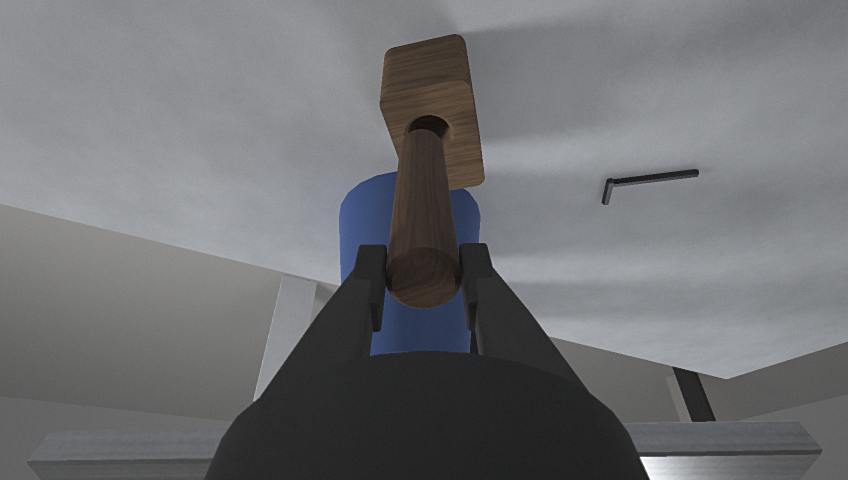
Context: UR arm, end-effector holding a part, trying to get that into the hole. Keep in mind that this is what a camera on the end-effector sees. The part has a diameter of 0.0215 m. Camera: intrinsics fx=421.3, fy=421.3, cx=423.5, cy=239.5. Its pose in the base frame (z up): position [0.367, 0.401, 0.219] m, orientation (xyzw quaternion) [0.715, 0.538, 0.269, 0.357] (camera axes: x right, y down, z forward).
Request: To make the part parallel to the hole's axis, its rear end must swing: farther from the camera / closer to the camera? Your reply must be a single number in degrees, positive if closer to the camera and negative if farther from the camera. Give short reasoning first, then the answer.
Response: If it were straight, the part would be seen about 41° from end-on
It's seen about 19° from end-on
Its rear end leans 41 - 19 = 22° closer to the camera, so its tip points farther from the camera
=> -22
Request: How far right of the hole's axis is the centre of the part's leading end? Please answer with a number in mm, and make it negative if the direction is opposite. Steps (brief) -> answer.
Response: Tip at (421,149), hole at (429,135)
Gap along the axis ≈ 13.9 mm
Pushed straight in, it lands at (421,131)
Its miss has a component of 7.6 px left
Scale that way ≈ 1.92 px/mm
Offset = 7.6 / 1.92 = 4.0 mm
=> -4.0
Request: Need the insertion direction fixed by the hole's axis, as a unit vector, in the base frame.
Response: [0.00, 0.00, -1.00]
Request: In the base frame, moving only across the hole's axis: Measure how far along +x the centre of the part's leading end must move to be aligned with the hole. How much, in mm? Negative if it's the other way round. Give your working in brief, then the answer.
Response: Move right ≈ 3.9 mm, along [0.27, 0.96, 0.00]
Move farther from the camera ≈ 2.7 mm, along [0.96, -0.27, 0.00]
x: 3.9 × 0.27 + 2.7 × 0.96 = 3.6 mm
=> 3.6
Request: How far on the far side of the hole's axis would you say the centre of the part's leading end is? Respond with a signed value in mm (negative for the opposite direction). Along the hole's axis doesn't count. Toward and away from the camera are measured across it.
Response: -2.7
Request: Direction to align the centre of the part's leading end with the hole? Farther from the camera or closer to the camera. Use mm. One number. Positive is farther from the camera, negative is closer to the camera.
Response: 2.7
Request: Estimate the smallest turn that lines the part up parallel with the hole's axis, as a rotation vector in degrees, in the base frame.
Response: [6, 21, 0]
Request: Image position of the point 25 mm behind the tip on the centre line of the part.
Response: (421,168)
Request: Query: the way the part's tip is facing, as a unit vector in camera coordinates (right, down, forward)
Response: [-0.01, -0.52, 0.85]
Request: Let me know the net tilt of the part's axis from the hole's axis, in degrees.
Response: 22
